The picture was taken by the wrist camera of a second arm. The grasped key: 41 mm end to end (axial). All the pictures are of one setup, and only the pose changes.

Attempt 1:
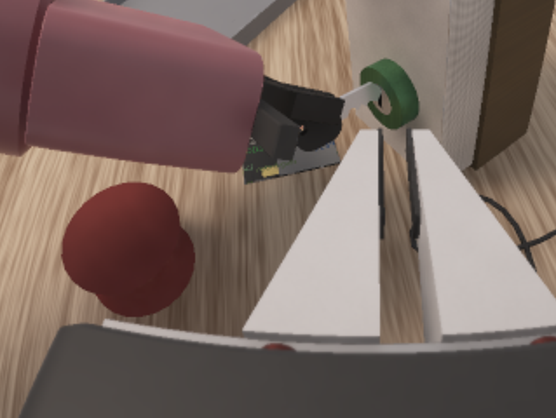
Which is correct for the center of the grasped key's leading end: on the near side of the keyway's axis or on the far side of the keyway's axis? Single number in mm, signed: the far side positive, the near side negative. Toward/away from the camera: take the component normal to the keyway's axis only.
-4
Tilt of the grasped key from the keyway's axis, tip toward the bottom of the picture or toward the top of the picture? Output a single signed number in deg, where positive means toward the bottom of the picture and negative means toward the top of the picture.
1
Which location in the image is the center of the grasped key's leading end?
(379, 88)

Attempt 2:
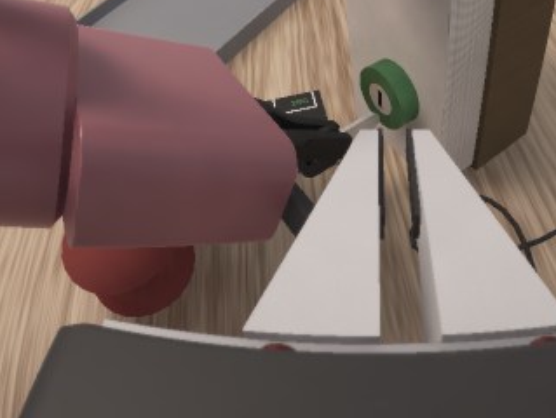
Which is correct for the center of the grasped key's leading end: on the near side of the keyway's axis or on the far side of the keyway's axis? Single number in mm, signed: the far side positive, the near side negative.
7
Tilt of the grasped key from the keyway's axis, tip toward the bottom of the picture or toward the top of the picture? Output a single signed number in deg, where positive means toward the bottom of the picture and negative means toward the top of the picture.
-1
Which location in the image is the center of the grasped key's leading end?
(378, 117)

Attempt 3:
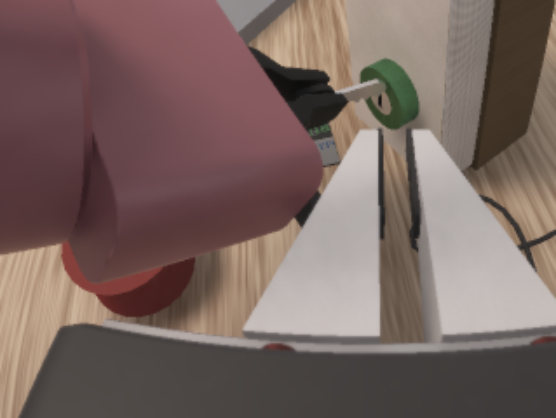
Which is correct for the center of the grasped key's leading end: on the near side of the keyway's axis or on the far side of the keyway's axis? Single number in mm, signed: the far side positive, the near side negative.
-10
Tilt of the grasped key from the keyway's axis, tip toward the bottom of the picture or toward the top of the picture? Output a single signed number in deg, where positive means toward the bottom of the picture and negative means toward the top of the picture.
11
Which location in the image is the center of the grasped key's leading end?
(384, 85)

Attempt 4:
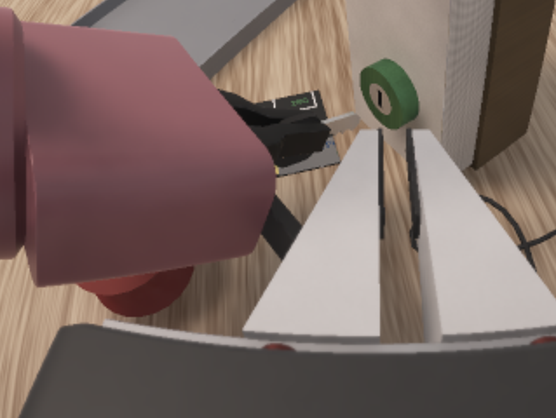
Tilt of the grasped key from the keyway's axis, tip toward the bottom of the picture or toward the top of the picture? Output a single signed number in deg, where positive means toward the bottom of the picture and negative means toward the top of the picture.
8
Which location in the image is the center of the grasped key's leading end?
(358, 119)
